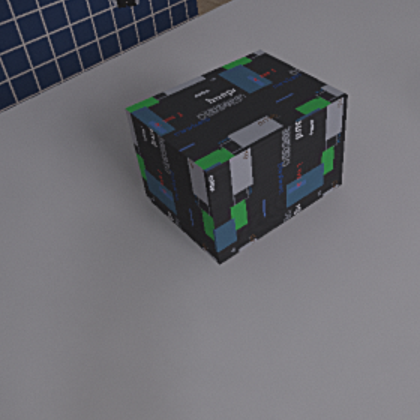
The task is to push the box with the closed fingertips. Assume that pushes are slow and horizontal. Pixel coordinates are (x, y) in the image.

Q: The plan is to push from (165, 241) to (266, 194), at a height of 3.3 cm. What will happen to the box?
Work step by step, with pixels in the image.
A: In the image, it goes mostly right.
The center of mass is at (241, 149).
The push's line passes below the center of mass.
Pushing right, below the center of mass, turns it counterclockwise.
Answer: It slides, and turns counterclockwise by about 35° (seen from above).
